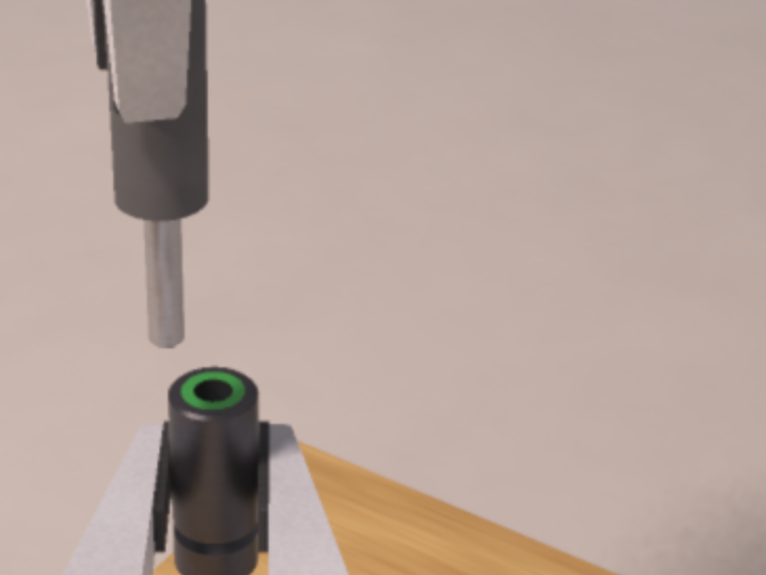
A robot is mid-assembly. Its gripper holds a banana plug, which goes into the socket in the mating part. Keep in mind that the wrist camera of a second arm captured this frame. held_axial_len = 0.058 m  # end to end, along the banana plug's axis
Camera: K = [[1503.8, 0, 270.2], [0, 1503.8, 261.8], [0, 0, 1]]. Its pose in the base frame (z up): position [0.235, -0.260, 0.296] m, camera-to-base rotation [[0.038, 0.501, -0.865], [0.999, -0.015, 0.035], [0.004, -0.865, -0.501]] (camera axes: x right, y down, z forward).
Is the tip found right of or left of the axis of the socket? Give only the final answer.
left
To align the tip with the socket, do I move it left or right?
right
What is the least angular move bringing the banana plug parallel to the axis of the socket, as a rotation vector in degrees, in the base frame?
[0, 0, 0]
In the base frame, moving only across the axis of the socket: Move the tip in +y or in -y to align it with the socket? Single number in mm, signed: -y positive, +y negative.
-5.0
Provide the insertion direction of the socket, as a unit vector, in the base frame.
[-0.02, 0.00, -1.00]
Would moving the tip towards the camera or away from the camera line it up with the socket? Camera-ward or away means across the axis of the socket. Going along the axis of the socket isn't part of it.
away
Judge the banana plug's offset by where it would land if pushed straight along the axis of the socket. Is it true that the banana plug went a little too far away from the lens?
No
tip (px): (166,341)
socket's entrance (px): (213,390)
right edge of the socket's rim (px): (233,390)
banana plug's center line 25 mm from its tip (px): (159,137)
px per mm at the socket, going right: 8.5
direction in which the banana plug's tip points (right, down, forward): [-0.01, 0.86, 0.52]
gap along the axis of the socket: 11.9 mm
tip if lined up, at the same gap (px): (211,306)
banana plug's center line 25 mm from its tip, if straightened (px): (158,137)
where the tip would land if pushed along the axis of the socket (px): (170,428)
